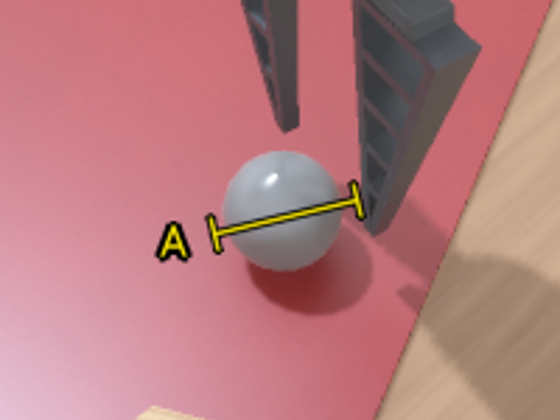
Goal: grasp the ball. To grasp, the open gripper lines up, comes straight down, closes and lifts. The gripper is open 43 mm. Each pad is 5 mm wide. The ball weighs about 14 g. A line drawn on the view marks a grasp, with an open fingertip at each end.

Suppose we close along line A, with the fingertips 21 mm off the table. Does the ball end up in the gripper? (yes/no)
yes
